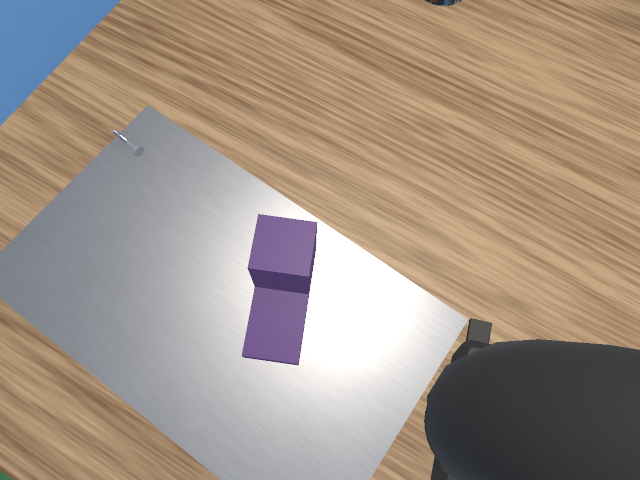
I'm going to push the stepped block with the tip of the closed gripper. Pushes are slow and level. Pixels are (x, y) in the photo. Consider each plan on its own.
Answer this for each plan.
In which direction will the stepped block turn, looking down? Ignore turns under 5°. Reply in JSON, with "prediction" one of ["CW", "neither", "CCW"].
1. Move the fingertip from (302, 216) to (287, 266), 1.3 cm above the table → {"prediction": "neither"}
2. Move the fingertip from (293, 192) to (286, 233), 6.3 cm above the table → {"prediction": "neither"}
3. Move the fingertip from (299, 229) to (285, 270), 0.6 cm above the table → {"prediction": "neither"}
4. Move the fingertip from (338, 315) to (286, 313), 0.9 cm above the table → {"prediction": "CW"}
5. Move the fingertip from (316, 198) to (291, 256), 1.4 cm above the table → {"prediction": "neither"}
